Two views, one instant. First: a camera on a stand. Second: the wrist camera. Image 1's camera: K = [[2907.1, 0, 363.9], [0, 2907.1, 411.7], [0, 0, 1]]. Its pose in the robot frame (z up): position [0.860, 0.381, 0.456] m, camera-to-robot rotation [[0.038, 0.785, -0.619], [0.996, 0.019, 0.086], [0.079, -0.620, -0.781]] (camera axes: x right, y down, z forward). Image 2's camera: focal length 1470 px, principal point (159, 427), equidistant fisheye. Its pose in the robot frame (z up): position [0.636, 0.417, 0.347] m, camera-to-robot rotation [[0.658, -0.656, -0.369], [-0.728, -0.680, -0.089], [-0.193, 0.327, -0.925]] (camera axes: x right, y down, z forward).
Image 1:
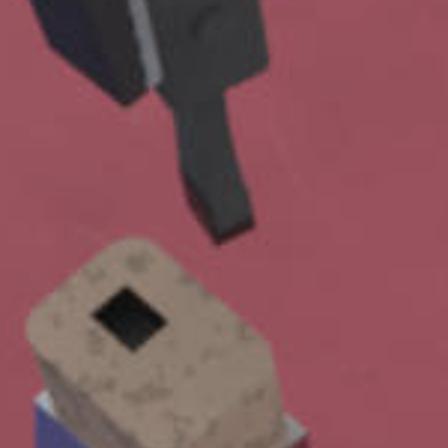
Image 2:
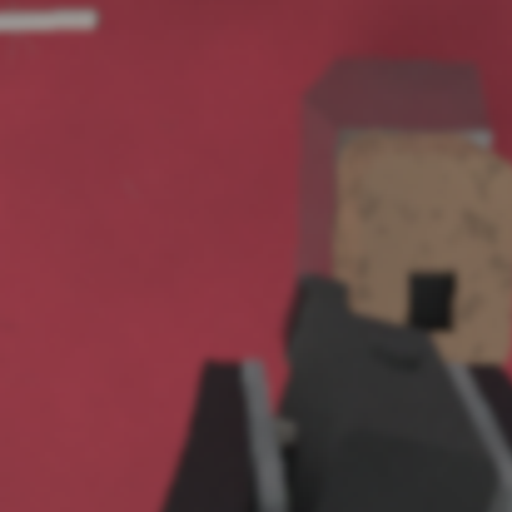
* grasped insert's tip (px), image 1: (221, 218)
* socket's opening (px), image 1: (129, 318)
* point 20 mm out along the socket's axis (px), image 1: (106, 241)
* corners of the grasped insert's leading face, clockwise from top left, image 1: (189, 208), (227, 189), (255, 228), (216, 248)
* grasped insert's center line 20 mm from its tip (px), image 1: (202, 128)
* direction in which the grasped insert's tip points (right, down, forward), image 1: [0.09, 0.54, 0.83]
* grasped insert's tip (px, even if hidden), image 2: (311, 306)
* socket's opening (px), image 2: (431, 302)
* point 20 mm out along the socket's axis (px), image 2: (463, 341)
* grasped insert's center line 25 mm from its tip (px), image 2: (330, 370)
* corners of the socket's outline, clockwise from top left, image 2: (408, 269), (457, 270), (453, 333), (405, 333)
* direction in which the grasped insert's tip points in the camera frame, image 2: [0.01, -0.38, 0.93]
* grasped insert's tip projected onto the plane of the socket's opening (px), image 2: (305, 295)
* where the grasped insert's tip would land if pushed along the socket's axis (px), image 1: (227, 242)
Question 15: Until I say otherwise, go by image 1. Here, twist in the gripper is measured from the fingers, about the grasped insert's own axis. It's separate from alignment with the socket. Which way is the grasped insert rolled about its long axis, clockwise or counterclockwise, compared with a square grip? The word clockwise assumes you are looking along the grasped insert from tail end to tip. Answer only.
clockwise
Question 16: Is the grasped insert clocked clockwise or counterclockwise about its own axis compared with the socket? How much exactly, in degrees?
14° clockwise
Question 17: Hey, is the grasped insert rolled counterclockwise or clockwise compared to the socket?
clockwise
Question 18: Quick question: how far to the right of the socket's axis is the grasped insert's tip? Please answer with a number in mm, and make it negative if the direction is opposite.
16.0
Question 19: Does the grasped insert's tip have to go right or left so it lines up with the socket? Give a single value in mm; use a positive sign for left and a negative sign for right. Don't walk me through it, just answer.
16.0
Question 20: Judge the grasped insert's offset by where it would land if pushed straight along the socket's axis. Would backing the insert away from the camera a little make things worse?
Yes
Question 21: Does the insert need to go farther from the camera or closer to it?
Closer to the camera, by 8.1 mm.
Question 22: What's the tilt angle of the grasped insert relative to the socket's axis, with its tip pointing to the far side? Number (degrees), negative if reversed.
-4
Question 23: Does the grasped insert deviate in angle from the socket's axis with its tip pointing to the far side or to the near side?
near side
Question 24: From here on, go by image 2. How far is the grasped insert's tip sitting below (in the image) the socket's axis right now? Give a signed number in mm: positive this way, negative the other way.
-1.0
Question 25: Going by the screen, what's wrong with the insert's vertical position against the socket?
It's high
